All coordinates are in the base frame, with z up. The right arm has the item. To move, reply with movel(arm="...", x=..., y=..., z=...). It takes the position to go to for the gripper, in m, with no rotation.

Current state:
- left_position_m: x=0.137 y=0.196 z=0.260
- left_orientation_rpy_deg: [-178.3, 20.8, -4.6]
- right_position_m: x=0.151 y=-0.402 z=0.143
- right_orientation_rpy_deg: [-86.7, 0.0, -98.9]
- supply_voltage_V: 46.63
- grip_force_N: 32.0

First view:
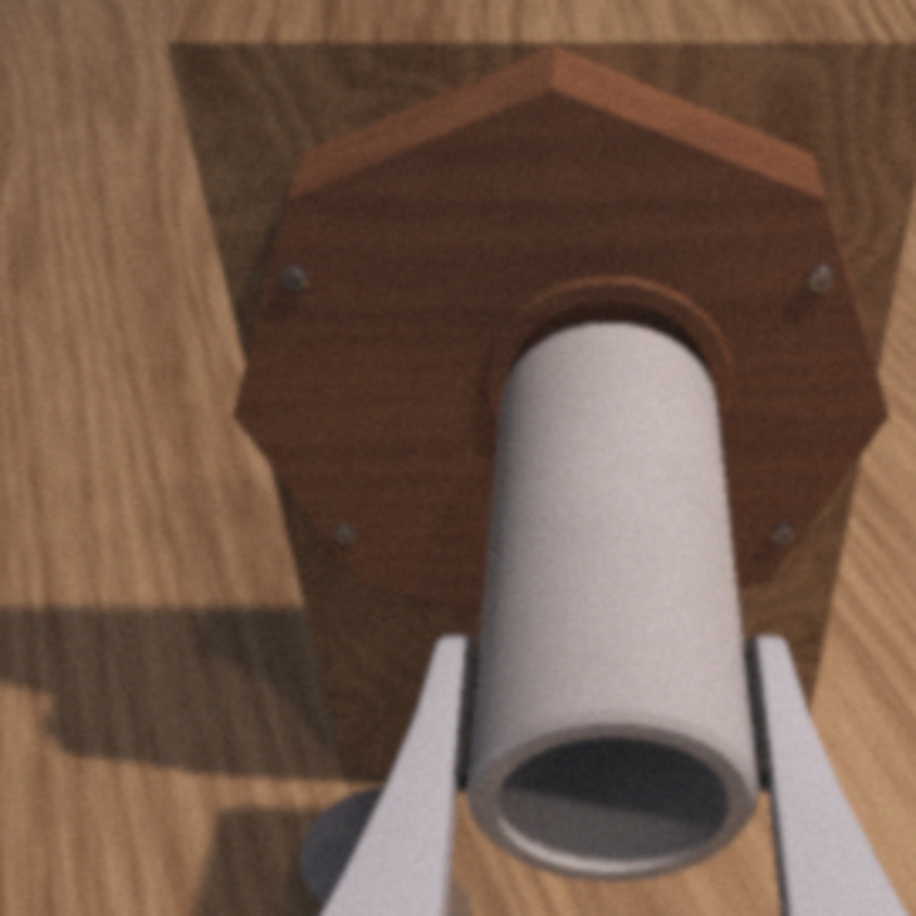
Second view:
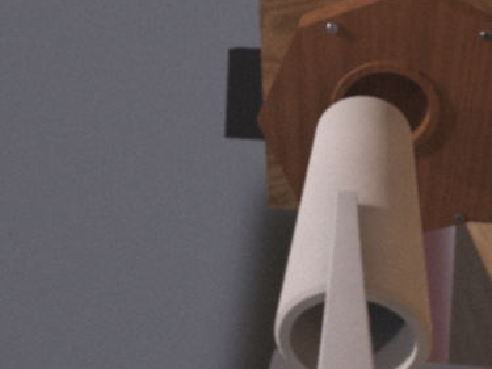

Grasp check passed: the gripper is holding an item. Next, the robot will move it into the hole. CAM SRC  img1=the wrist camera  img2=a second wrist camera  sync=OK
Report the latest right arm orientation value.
[-86.7, 0.0, -98.9]
